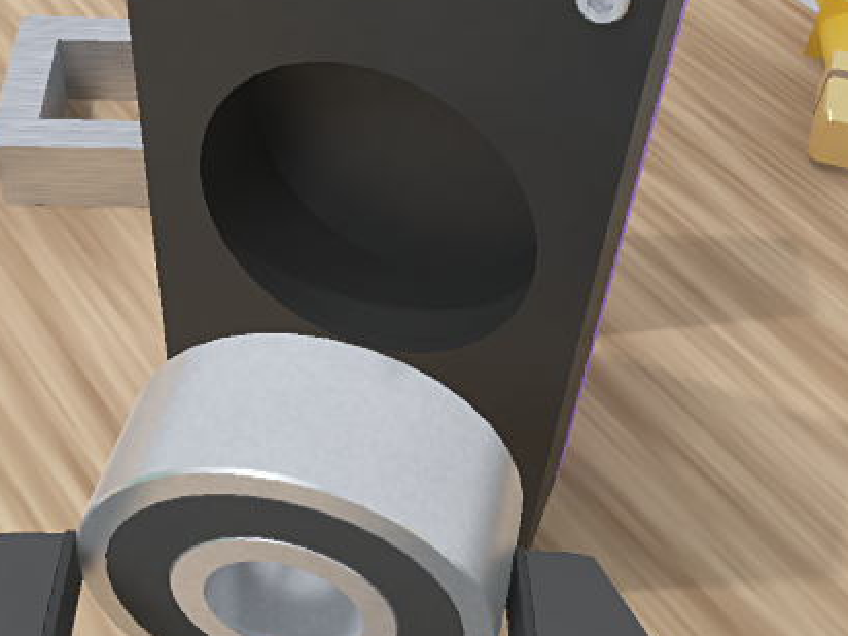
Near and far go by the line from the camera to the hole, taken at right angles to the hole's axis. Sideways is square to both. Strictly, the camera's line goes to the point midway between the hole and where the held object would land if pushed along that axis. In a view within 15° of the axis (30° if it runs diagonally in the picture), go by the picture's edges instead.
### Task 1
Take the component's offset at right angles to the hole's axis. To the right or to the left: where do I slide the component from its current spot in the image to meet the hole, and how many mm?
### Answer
To the left, 9.6 mm
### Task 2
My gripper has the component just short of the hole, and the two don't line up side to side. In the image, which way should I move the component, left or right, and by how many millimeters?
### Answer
Left, 9.6 mm
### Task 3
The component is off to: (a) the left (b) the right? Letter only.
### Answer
b
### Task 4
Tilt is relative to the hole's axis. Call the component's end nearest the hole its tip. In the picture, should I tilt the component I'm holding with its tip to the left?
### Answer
No
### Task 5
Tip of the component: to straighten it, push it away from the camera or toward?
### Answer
Toward
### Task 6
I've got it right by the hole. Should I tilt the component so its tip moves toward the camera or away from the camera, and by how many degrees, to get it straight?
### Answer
Tip toward the camera, 3°
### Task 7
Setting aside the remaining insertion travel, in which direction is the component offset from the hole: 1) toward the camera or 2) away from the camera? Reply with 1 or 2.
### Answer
2
